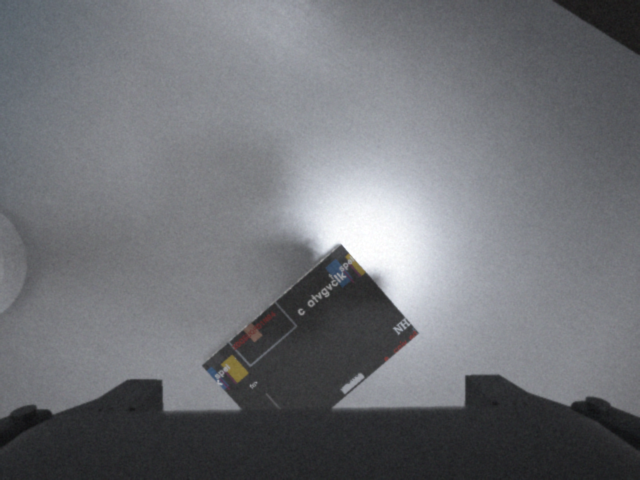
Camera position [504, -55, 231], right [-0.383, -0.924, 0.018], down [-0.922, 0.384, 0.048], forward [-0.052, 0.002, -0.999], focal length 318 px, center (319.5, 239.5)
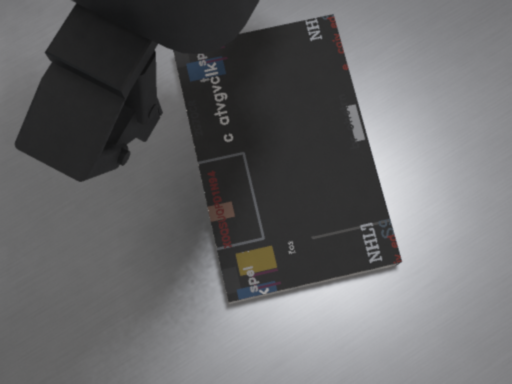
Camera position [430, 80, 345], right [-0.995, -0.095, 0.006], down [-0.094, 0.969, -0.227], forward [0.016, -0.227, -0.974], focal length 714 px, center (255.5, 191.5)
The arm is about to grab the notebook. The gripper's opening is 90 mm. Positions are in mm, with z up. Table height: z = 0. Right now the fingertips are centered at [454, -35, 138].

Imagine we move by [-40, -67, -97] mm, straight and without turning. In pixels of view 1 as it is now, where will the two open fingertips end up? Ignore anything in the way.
[367, 331] and [513, 329]

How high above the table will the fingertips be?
41 mm

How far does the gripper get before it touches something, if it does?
All the way

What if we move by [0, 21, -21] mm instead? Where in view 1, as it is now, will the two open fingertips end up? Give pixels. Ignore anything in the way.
[138, 395] and [384, 391]

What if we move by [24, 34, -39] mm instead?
[109, 332] and [326, 329]

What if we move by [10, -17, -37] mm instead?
[234, 317] and [451, 315]

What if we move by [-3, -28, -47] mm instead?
[274, 327] and [474, 325]
